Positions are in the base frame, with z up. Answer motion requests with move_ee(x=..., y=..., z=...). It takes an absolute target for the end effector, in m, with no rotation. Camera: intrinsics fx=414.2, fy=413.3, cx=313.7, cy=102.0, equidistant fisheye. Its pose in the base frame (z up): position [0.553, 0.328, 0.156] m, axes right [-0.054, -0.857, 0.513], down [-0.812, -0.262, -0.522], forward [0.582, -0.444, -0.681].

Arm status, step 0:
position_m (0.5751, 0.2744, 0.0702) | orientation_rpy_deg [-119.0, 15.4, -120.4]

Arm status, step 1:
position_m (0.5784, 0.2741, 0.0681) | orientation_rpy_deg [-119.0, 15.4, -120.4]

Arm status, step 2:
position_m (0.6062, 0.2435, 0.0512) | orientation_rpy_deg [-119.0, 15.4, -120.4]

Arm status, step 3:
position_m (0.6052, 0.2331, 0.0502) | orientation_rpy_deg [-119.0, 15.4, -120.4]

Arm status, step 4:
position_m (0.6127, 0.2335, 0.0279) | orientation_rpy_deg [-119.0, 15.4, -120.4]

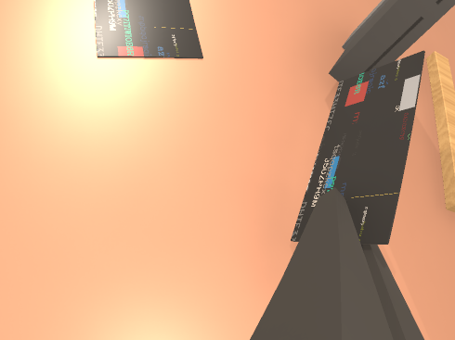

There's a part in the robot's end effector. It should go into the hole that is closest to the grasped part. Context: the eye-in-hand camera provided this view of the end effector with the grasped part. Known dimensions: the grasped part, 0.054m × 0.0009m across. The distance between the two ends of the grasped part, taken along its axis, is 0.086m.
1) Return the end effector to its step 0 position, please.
move_ee(x=0.5751, y=0.2744, z=0.0702)
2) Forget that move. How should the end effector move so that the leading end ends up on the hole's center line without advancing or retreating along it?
move_ee(x=0.6127, y=0.2335, z=0.0279)
